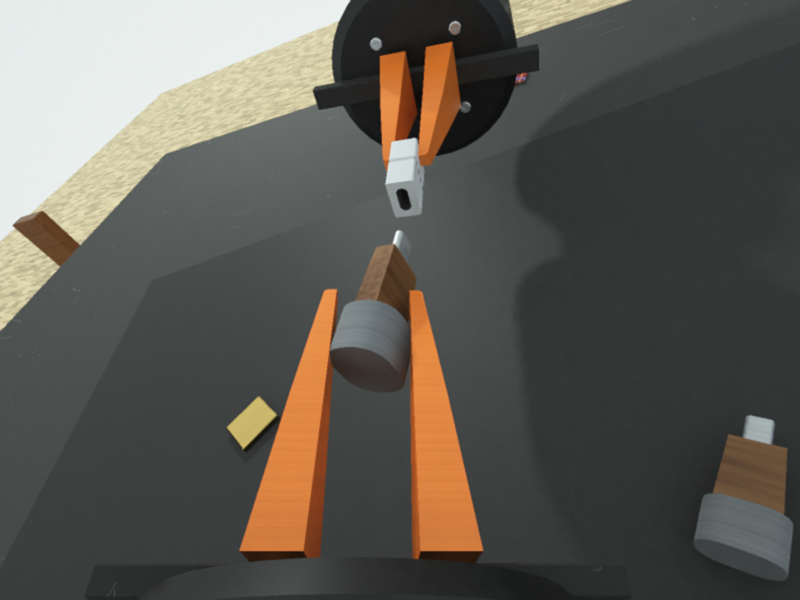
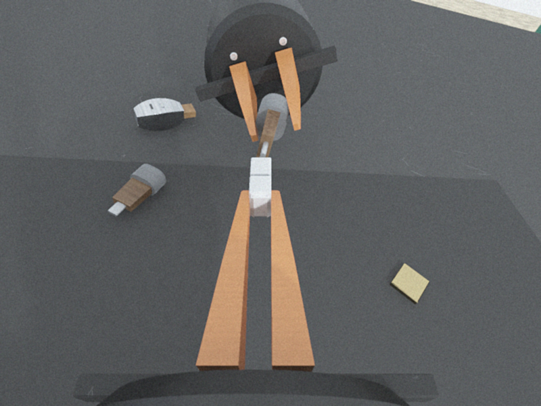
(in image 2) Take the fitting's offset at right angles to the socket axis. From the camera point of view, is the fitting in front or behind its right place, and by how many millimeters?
Behind, 4 mm

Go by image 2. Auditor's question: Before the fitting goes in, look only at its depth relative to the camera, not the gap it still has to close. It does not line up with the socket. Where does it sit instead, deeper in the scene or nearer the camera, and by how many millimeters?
Deeper in the scene, 4 mm

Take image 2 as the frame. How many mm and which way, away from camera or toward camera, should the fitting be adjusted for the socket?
4 mm toward the camera.

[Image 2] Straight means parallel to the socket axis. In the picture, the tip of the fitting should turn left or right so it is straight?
right
